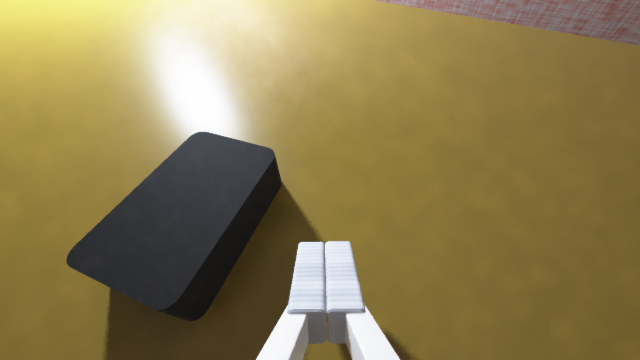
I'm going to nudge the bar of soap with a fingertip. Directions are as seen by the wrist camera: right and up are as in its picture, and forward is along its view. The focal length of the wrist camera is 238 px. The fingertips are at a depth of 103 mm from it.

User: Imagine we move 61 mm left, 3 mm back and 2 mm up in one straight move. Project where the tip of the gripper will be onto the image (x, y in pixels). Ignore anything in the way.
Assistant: (180, 252)

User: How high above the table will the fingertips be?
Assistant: 22 mm

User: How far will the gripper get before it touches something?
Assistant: About 34 mm
